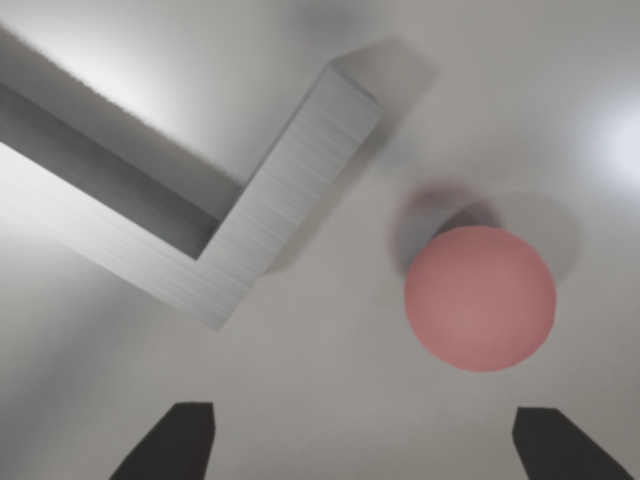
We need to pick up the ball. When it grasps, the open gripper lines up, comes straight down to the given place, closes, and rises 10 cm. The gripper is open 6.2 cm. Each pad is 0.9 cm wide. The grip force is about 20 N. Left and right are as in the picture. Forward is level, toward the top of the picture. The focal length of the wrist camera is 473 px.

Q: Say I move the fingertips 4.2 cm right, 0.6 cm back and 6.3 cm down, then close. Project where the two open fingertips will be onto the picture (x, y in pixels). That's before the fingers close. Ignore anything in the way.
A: (382, 289) and (569, 291)

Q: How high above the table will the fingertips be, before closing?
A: 2.7 cm

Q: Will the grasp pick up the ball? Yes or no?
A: Yes

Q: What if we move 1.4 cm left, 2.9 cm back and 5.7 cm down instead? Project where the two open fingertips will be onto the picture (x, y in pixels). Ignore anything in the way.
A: (217, 355) and (399, 358)
